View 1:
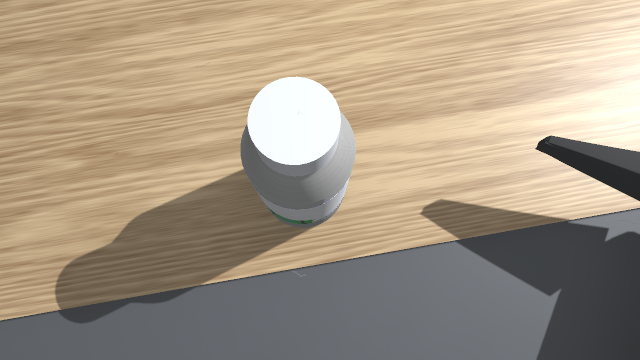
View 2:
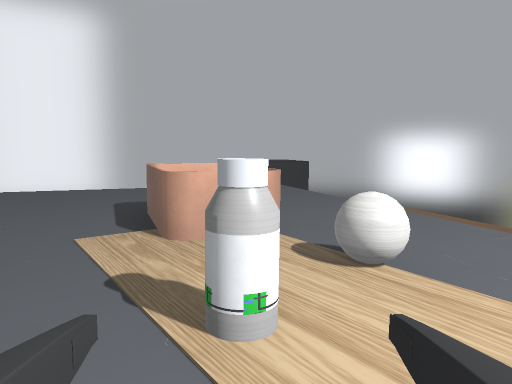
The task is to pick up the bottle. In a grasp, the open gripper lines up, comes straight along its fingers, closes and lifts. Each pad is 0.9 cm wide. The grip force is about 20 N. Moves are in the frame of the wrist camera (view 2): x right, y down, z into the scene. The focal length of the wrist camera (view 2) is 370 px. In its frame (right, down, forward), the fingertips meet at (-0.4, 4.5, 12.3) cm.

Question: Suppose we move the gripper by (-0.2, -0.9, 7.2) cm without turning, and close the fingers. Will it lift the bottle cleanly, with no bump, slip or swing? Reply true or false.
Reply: false

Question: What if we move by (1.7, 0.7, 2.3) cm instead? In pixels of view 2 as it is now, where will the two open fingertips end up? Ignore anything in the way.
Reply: (164, 323) and (410, 323)
